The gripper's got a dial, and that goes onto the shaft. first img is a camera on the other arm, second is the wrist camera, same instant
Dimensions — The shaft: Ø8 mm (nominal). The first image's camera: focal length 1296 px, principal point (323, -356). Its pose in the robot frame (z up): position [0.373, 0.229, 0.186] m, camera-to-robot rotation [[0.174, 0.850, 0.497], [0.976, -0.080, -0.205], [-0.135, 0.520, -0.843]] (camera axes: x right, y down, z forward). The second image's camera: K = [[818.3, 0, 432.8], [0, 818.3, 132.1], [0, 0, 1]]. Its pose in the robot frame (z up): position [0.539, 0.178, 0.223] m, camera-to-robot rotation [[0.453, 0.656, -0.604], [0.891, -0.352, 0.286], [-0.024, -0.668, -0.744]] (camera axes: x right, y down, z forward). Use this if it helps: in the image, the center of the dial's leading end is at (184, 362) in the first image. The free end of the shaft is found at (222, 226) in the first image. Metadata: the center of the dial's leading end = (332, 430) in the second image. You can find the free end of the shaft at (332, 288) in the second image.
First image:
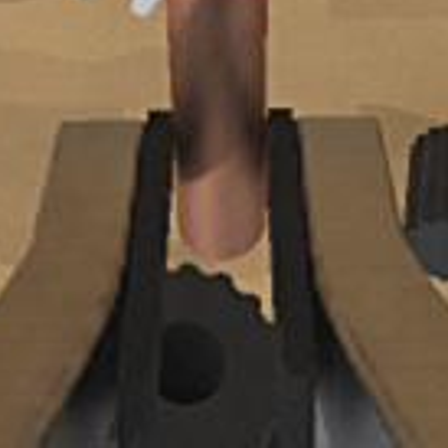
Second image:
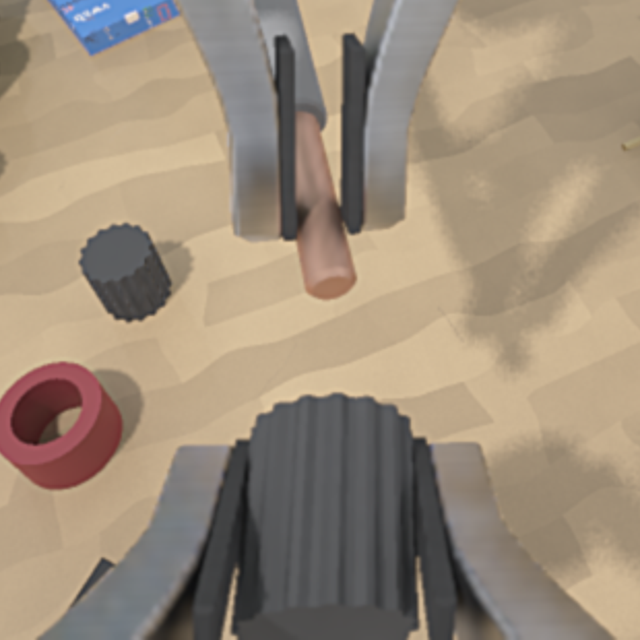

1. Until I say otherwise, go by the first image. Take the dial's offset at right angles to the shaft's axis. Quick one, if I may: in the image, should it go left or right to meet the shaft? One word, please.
right
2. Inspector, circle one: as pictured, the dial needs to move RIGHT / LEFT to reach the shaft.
Right
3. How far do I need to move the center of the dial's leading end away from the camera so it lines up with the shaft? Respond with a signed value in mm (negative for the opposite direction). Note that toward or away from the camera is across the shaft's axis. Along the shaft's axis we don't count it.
-0.5
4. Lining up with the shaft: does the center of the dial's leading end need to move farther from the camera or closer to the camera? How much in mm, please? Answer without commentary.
closer, 0.5 mm
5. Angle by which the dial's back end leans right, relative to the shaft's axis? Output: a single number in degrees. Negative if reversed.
-12
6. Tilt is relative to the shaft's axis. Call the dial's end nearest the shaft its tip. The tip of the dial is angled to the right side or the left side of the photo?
It is angled to the right side.
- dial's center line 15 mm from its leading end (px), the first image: (158, 441)
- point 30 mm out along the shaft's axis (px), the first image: (226, 409)
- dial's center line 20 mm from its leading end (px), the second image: (327, 598)
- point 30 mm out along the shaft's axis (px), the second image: (376, 485)
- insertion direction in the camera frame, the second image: [-0.27, -0.71, 0.66]
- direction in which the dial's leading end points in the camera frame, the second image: [-0.06, -0.71, 0.70]
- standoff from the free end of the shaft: 21.7 mm
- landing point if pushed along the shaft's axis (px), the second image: (305, 293)
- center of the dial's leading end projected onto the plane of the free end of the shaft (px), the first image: (177, 224)
